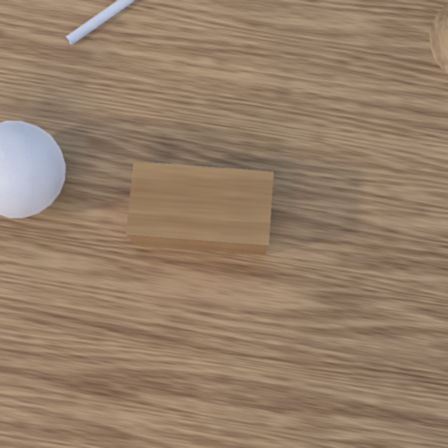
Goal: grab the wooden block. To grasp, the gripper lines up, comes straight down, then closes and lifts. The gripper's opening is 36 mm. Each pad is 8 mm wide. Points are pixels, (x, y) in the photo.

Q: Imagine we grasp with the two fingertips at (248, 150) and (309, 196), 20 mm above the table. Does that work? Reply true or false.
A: false
